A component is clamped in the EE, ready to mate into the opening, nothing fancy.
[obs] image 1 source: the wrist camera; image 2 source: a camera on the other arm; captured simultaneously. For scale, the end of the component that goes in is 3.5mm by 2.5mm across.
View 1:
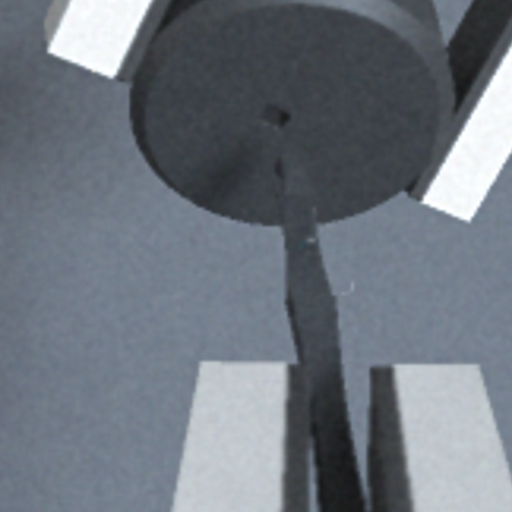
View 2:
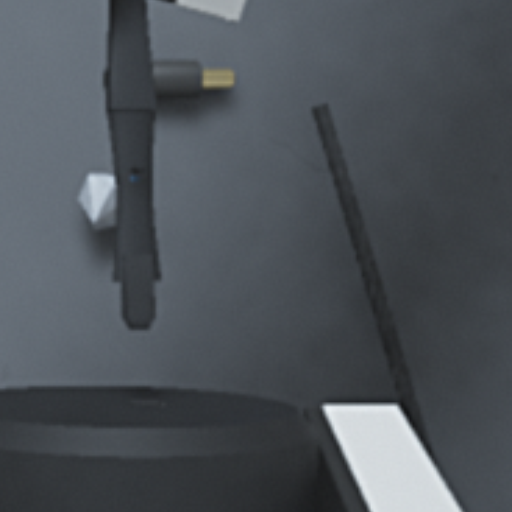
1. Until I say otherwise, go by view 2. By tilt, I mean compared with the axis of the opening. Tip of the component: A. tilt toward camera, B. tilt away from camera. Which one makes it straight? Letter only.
A

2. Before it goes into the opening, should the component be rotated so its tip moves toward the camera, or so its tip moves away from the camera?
It should be rotated so its tip moves toward the camera.

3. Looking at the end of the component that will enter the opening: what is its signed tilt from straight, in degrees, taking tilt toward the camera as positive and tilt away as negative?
-2°

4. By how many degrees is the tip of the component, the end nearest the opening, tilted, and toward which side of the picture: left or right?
3° to the right

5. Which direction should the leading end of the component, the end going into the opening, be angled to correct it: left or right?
left

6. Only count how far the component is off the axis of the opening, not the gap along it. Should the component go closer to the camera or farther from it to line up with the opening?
Farther

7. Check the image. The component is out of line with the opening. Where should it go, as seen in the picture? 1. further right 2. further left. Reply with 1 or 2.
1

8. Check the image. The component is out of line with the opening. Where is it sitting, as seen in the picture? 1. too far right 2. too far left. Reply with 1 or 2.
2
